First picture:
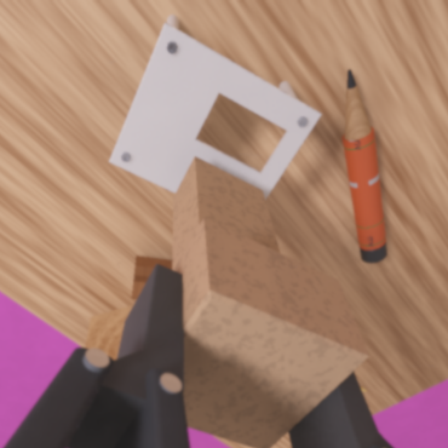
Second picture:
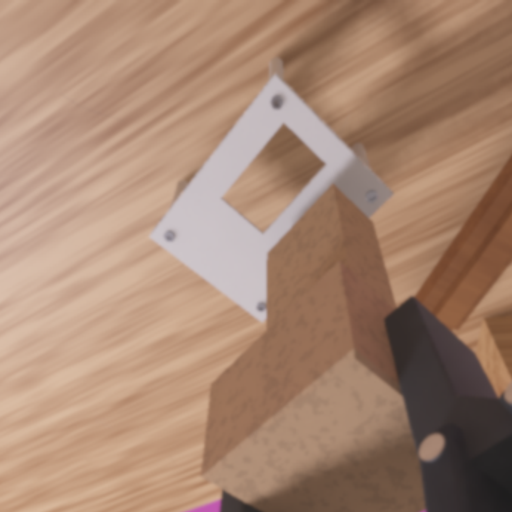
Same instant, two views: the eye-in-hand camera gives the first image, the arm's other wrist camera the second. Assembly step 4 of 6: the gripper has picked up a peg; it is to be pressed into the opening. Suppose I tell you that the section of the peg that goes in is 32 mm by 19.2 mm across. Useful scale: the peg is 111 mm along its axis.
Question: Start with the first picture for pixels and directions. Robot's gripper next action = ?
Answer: Move the peg 14 mm to the right and 16 mm nearer to the camera. Then guide it straight in.
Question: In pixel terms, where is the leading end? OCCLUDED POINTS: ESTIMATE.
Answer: [217, 192]
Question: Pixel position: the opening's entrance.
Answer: [241, 135]
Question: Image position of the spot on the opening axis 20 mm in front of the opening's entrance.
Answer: [246, 154]
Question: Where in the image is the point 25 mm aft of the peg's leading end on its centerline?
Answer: [221, 222]
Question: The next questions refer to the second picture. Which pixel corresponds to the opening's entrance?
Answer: [272, 181]
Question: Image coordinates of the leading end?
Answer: [318, 236]
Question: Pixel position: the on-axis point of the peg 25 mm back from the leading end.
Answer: [323, 272]
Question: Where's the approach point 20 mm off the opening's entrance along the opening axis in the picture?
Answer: [272, 206]
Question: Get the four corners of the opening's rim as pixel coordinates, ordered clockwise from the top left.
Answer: [283, 122], [327, 164], [263, 234], [220, 198]
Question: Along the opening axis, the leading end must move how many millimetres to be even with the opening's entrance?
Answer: 12 mm
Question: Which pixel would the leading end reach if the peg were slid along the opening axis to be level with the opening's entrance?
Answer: [316, 221]
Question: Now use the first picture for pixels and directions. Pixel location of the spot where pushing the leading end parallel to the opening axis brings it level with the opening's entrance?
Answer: [216, 180]
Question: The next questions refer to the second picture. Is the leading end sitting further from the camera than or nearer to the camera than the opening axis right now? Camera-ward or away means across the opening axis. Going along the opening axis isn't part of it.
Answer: further
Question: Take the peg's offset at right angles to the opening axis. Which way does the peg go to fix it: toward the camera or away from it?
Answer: Toward the camera, 15 mm.
